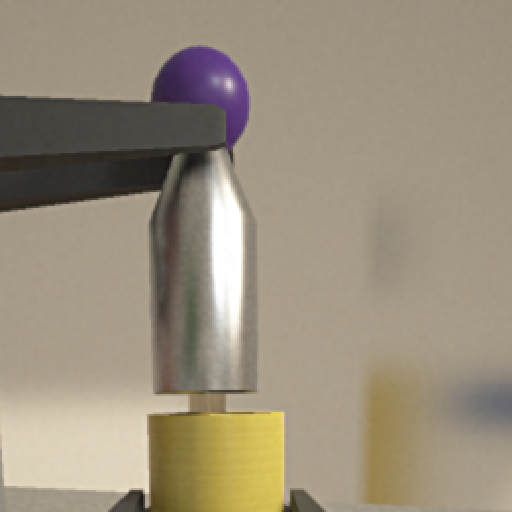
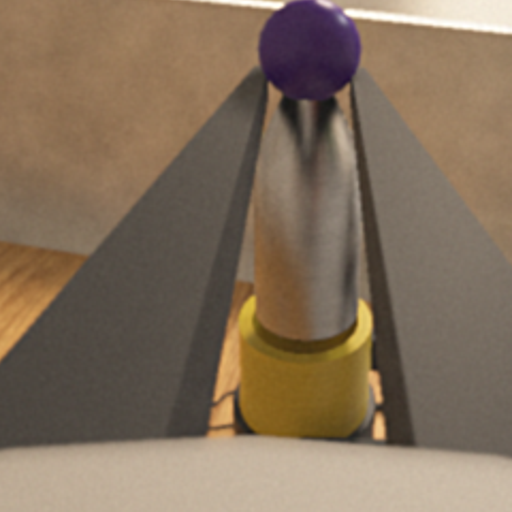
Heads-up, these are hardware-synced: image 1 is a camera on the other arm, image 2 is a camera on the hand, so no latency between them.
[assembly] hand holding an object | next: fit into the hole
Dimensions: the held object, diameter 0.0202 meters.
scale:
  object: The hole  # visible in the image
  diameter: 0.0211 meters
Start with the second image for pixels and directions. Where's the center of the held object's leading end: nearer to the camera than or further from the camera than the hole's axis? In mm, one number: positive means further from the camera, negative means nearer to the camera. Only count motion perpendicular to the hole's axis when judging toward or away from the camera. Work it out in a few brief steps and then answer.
The second image: leading end at (306, 308), hole at (305, 318)
The first image: leading end at (205, 394), hole at (215, 412)
Let g be the gap along the axis, d the offset away from the second image's camera, and s the offset to the right in the second image
s ≈ 0.3 mm
In the second image it looks 1.9 mm out along the axis: 0.81 g + 0.58 d = 1.9
In the first image it looks -1.8 mm across the axis (right is positive): 0.99 d - 0.1 s = -1.8
Solving: g = 3.6 mm, d = -1.8 mm
Final answer: -1.8
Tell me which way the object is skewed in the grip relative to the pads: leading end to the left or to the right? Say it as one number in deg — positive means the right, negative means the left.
0
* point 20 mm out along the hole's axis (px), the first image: (214, 305)
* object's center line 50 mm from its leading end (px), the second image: (309, 59)
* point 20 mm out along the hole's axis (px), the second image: (306, 227)
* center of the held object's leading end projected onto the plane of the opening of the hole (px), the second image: (306, 324)
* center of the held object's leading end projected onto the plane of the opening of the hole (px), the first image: (206, 413)
